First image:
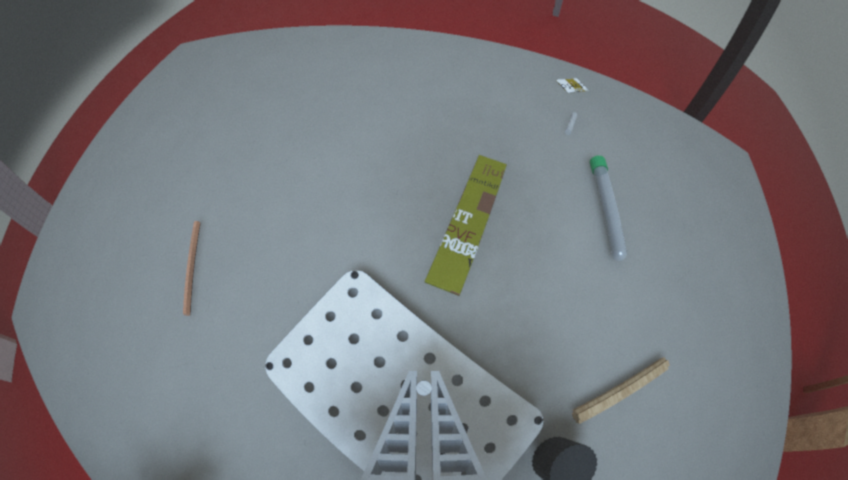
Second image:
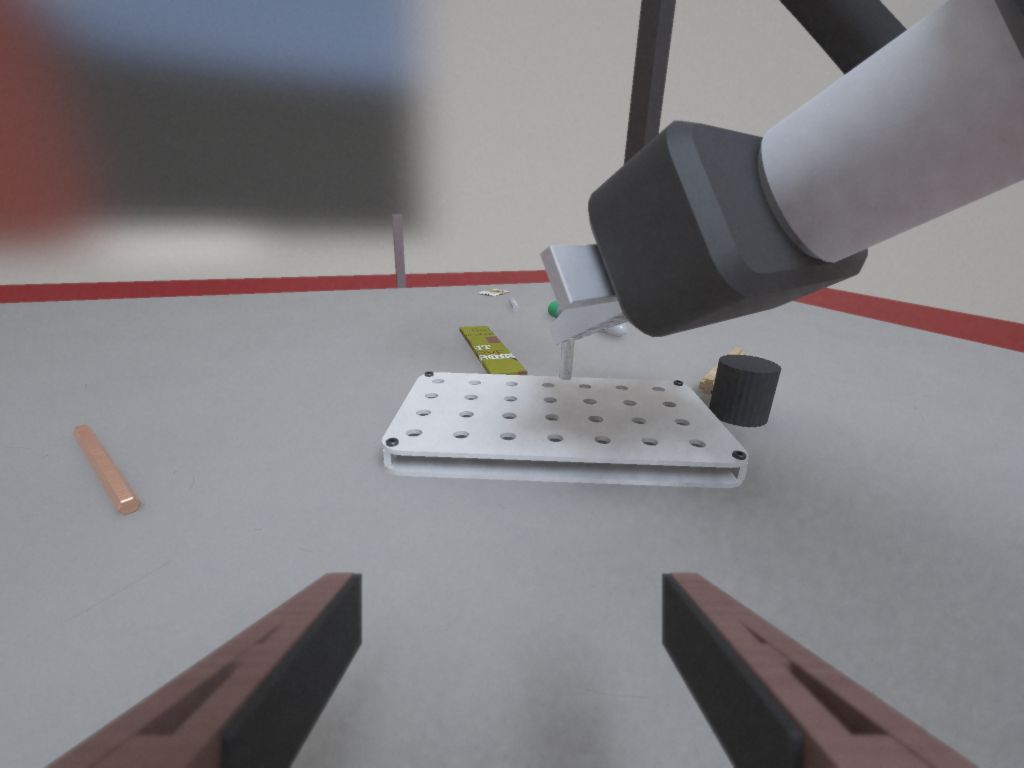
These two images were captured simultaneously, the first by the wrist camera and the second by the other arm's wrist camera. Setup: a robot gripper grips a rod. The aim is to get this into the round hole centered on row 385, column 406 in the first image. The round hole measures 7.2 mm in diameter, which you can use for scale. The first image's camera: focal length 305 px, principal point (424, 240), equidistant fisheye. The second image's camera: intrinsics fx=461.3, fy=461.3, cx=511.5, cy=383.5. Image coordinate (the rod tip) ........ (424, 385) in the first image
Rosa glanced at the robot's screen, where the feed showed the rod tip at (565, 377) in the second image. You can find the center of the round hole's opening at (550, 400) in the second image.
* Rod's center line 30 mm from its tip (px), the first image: (424, 387)
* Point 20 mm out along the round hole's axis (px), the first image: (404, 386)
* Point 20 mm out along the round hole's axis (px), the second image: (552, 363)
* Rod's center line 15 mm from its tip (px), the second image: (567, 350)
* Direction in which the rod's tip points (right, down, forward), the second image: [-0.03, 0.93, 0.37]
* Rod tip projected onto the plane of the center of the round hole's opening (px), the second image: (563, 395)
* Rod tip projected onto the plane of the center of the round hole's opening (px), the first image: (424, 385)
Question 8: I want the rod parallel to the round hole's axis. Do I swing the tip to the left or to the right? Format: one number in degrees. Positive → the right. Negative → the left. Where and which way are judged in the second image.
0
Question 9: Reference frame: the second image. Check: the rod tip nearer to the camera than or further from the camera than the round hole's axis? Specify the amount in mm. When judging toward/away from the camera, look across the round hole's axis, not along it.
Further, 7.0 mm
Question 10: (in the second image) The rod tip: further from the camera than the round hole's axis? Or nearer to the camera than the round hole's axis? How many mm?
Further, 7.0 mm
